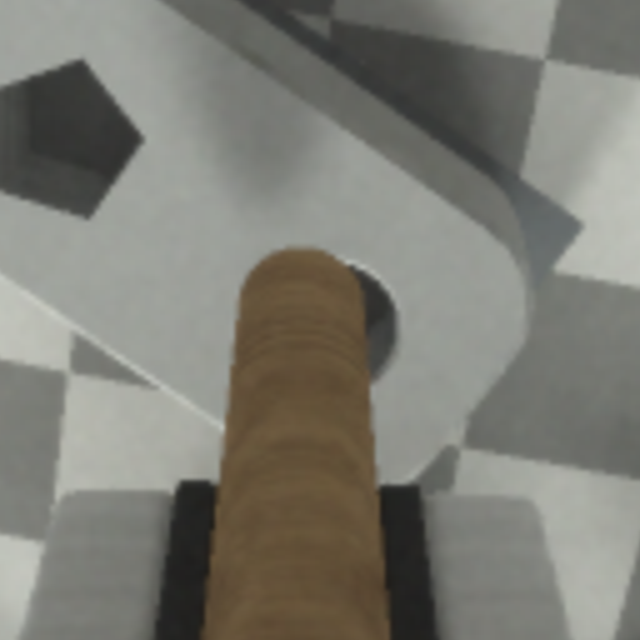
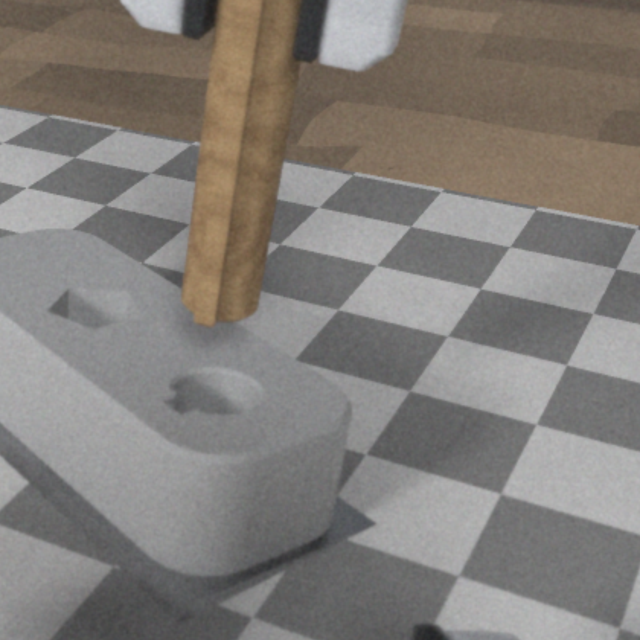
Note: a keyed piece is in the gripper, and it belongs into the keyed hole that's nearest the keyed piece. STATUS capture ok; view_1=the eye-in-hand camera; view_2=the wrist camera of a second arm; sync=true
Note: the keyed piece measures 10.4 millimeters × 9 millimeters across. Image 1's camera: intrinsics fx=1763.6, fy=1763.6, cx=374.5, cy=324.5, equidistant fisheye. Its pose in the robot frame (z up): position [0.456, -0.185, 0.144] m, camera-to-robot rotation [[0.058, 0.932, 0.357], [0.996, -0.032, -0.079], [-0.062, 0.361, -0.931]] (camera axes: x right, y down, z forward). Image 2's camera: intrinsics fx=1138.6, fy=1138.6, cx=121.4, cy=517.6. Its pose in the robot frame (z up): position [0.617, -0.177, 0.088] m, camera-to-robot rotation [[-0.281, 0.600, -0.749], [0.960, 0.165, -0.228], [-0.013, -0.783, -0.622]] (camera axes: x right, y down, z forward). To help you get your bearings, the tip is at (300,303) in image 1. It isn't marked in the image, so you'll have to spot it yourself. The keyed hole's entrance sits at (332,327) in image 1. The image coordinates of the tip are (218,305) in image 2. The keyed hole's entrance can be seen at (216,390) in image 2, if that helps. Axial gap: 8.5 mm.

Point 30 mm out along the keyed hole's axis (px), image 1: (310,478)
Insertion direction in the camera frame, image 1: [0.02, -0.31, 0.95]
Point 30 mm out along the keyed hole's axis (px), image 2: (244,131)
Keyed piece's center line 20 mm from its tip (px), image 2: (244,136)
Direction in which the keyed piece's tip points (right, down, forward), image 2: [-0.08, 0.76, 0.65]
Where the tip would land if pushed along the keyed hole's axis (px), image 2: (212,369)
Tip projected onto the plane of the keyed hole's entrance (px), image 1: (307,270)

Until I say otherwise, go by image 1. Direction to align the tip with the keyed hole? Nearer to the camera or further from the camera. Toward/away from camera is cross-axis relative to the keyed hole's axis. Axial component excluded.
Further

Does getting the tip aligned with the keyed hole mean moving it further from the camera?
Yes

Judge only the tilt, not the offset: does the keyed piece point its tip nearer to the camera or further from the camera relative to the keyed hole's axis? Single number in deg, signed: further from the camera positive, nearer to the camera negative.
-3

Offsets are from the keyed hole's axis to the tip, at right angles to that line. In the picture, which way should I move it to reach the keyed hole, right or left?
right

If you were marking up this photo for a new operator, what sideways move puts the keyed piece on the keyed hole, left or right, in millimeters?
Right, 3 mm

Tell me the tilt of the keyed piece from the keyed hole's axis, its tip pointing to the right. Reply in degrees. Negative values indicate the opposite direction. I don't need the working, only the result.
-4

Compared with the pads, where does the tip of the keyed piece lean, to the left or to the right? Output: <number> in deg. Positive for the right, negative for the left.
0

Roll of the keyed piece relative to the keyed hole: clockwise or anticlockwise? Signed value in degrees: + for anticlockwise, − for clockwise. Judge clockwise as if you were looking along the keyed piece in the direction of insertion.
34

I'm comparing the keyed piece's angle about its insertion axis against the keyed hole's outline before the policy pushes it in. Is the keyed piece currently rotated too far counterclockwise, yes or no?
Yes.
